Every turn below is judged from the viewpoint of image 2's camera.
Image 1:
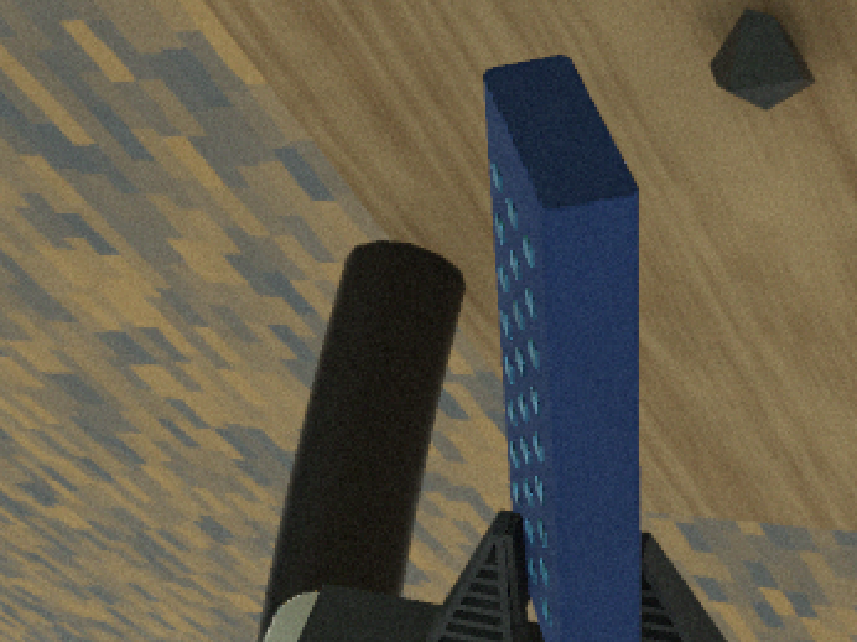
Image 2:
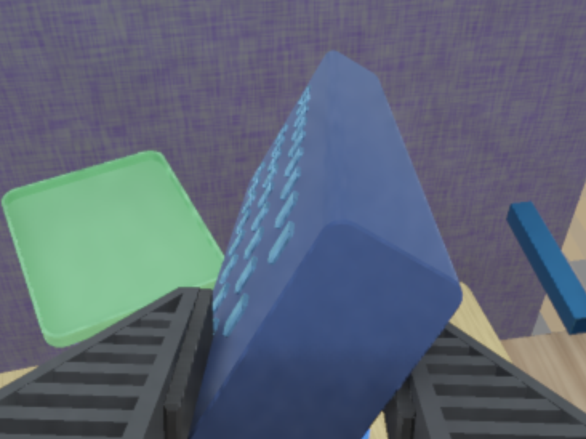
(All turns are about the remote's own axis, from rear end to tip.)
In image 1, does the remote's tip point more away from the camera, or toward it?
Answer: Toward

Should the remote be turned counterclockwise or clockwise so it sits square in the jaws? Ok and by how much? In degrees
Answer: 28° counterclockwise

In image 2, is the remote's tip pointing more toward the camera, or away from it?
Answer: Away
